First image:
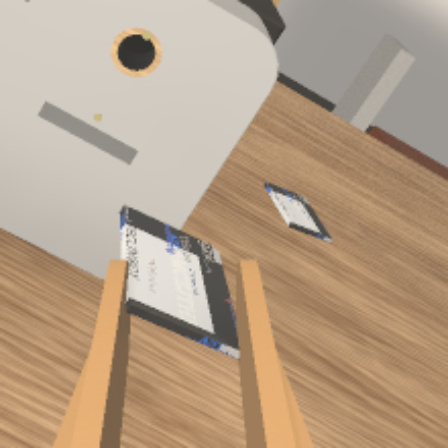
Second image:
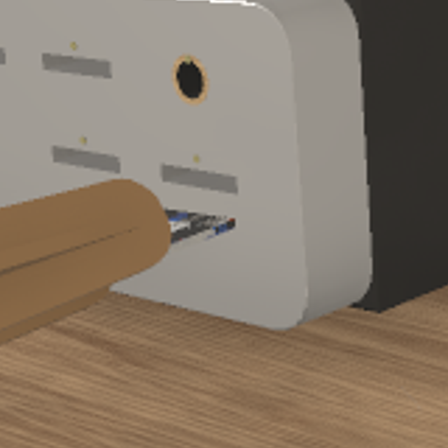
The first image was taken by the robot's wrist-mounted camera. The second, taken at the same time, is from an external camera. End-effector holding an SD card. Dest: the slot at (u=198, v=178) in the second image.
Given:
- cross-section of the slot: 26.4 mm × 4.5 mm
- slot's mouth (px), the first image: [88, 133]
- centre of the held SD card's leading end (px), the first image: [169, 229]
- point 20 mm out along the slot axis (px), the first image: [76, 169]
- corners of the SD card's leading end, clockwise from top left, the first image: [124, 203], [217, 247], [212, 254], [119, 211]
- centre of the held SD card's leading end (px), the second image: [193, 216]
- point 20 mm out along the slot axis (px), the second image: [138, 198]
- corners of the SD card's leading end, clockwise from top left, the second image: [152, 206], [235, 218], [235, 227], [153, 215]
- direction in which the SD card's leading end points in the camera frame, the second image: [0.65, -0.29, 0.70]
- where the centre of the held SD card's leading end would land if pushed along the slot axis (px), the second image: [269, 190]
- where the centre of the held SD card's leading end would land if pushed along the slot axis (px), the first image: [171, 177]
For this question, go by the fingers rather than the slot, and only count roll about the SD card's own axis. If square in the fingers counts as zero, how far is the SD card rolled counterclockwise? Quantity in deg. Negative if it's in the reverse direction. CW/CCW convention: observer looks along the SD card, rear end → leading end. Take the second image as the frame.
-31
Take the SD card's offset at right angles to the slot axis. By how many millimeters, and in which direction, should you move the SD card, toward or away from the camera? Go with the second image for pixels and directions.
23 mm away from the camera
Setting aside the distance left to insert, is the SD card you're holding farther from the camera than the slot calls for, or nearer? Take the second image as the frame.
Nearer
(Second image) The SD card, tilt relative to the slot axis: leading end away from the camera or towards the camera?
away
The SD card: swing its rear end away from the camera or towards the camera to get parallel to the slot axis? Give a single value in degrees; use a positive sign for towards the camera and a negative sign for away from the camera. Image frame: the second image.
-7
